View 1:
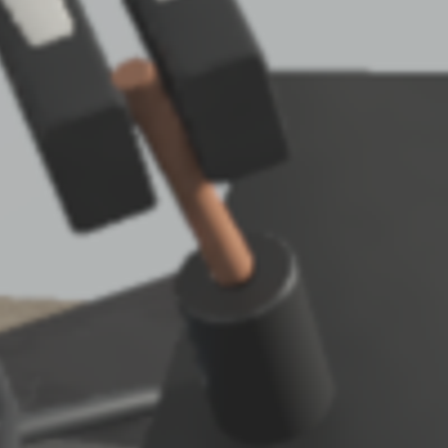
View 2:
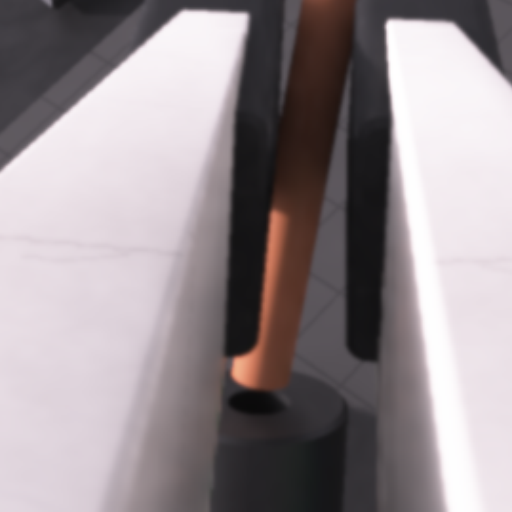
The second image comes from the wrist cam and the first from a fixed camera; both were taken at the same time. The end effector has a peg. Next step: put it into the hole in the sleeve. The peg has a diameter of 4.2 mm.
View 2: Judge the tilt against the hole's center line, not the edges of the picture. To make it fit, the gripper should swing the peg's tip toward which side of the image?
Right

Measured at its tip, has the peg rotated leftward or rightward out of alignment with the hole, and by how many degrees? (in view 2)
Leftward, 7°
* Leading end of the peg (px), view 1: (232, 269)
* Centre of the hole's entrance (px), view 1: (234, 273)
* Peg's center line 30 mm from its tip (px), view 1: (132, 75)
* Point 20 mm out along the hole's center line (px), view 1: (191, 137)
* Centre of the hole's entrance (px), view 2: (258, 401)
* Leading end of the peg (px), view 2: (261, 377)
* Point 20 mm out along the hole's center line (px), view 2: (271, 140)
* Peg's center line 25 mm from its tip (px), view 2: (321, 54)
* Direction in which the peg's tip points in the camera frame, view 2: [-0.19, 0.97, 0.16]
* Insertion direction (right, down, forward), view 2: [-0.07, 0.98, 0.17]
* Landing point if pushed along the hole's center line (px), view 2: (260, 396)
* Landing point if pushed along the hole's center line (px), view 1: (235, 279)
